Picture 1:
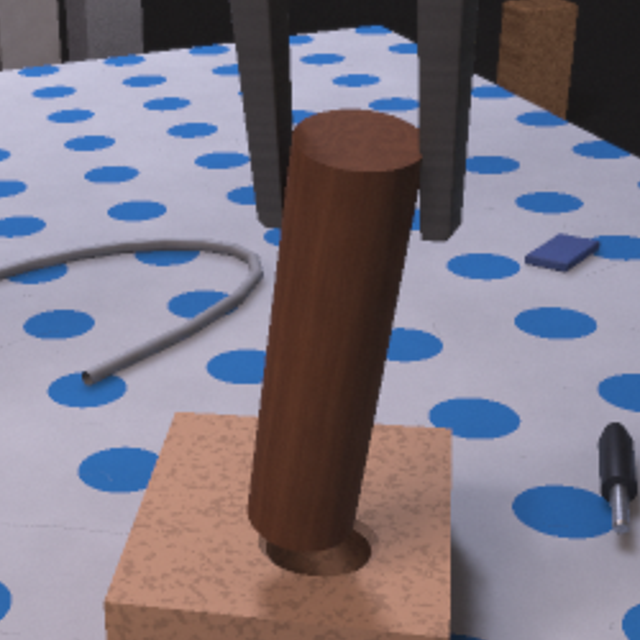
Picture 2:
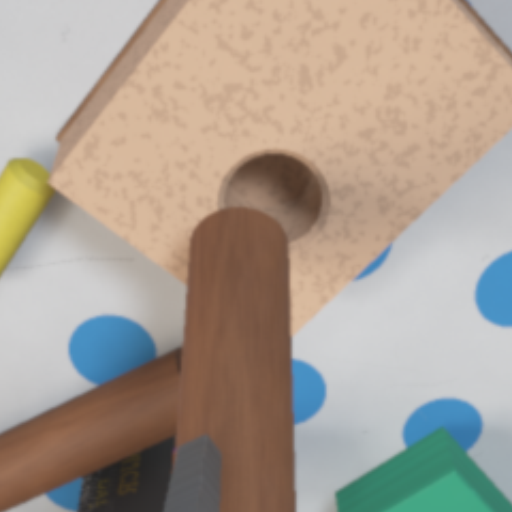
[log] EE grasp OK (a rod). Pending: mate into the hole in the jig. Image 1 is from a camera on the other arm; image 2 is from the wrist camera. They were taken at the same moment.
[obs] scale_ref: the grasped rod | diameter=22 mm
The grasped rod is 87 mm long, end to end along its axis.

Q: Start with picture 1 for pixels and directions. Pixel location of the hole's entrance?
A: (318, 542)
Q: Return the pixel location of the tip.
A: (300, 514)
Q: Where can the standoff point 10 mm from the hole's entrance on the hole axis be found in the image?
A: (319, 503)
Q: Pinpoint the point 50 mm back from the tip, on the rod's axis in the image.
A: (331, 318)
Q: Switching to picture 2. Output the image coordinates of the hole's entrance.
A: (273, 204)
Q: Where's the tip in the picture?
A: (239, 248)
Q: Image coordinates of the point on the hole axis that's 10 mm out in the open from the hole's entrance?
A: (275, 224)
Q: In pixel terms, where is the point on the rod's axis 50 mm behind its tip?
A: (236, 421)
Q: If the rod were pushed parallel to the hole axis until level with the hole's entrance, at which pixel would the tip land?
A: (238, 222)
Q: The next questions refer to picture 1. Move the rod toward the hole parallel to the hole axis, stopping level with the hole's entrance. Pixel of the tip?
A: (299, 563)
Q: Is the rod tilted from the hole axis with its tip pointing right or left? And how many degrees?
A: Left, 6 degrees
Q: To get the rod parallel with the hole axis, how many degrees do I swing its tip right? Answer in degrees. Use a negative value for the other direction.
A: 6
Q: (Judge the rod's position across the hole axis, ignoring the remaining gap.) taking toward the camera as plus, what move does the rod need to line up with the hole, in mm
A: -8.3 mm
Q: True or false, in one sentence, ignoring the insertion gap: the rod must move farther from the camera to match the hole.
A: True, it must move farther from the camera.
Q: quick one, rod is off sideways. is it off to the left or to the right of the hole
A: to the left
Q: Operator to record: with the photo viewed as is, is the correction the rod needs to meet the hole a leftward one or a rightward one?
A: Rightward
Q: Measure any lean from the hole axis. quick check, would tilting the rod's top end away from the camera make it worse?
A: no
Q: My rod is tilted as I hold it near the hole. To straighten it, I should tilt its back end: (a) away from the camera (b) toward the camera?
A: a
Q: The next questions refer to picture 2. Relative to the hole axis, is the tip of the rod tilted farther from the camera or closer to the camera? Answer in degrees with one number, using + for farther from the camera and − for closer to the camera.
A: -12
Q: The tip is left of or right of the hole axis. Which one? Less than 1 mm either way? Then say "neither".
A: Left
